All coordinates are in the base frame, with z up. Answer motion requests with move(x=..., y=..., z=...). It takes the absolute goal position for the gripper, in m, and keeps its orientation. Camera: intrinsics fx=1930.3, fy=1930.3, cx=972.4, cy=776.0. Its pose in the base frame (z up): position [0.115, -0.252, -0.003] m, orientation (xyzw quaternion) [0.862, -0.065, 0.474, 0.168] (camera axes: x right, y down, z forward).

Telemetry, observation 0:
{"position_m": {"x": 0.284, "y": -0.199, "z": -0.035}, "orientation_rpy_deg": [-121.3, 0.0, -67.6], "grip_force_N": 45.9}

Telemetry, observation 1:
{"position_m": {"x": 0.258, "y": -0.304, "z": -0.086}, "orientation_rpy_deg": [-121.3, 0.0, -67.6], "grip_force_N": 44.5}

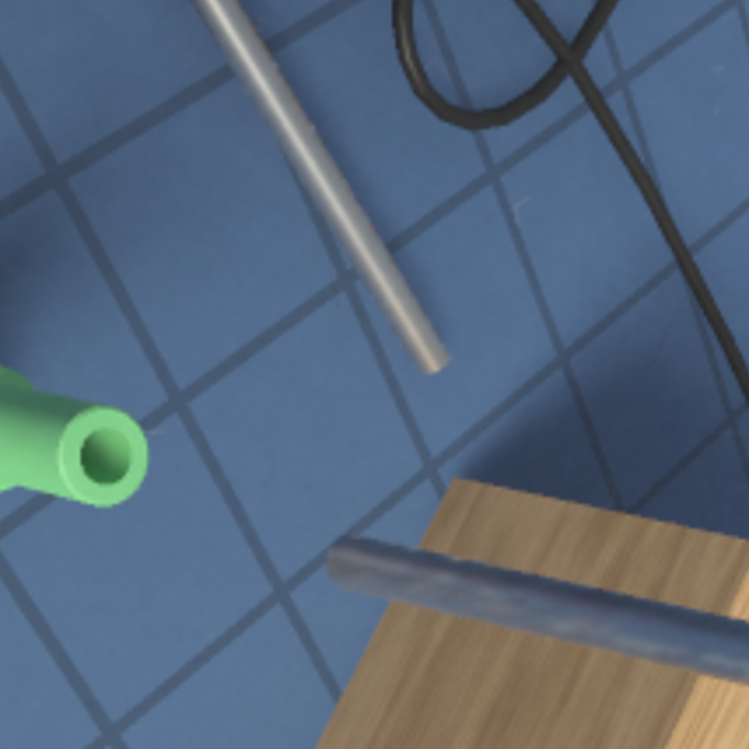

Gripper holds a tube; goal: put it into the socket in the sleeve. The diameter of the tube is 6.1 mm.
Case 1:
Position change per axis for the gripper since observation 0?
{"x": -0.026, "y": -0.105, "z": -0.051}
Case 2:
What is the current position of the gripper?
{"x": 0.258, "y": -0.304, "z": -0.086}
